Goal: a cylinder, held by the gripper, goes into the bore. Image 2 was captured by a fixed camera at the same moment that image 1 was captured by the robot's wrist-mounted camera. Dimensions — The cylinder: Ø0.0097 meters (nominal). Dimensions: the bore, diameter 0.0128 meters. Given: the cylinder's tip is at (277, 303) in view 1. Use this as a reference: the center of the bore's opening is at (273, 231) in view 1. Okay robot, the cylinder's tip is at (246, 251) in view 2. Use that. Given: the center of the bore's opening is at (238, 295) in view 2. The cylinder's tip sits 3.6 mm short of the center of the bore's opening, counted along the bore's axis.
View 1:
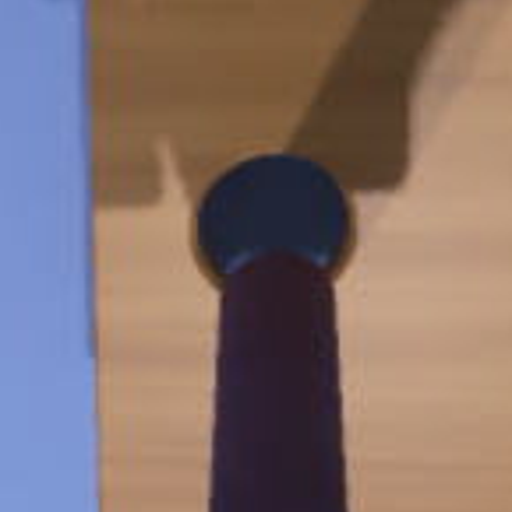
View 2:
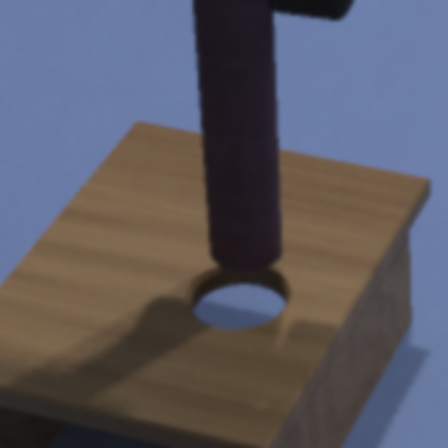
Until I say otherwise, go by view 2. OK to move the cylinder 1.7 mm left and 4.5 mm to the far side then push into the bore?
No. That move goes the wrong way. Tilt the cylinder's rear end 3.0° left and 4.4° to the near side, pivoting on its tip. Shift the cylinder 1.7 mm left and 4.5 mm to the near side. Then slide it straight in.
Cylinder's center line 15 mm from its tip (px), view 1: (277, 406)
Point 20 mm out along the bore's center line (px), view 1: (277, 343)
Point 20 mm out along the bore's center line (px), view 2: (222, 165)
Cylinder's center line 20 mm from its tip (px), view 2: (238, 112)
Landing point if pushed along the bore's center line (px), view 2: (248, 273)
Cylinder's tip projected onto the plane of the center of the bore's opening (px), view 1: (276, 284)

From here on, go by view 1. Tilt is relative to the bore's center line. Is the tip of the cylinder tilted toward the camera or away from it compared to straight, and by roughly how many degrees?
Toward the camera, 5.2°

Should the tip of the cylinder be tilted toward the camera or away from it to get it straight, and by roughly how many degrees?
Away from the camera, 5.2°
